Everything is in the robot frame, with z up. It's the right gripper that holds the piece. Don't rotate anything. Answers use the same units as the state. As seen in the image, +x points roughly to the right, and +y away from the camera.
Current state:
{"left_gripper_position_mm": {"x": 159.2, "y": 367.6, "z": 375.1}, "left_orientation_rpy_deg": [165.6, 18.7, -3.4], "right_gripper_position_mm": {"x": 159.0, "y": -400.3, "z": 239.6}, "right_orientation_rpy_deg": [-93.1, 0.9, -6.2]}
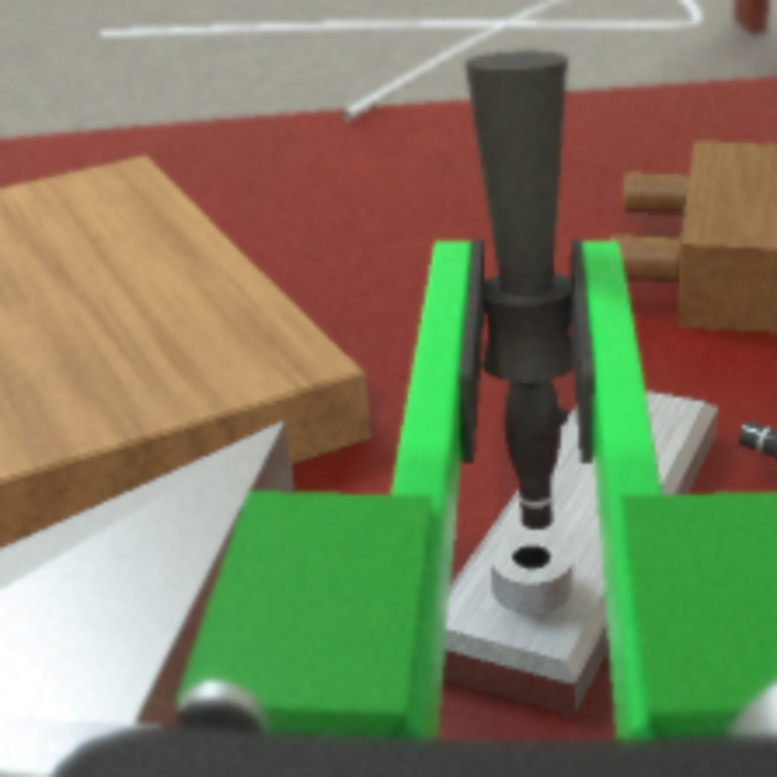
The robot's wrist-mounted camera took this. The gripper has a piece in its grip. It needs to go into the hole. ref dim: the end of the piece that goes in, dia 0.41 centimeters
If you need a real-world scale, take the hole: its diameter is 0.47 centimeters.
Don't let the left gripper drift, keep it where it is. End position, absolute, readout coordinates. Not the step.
{"x": 159.2, "y": 367.6, "z": 375.1}
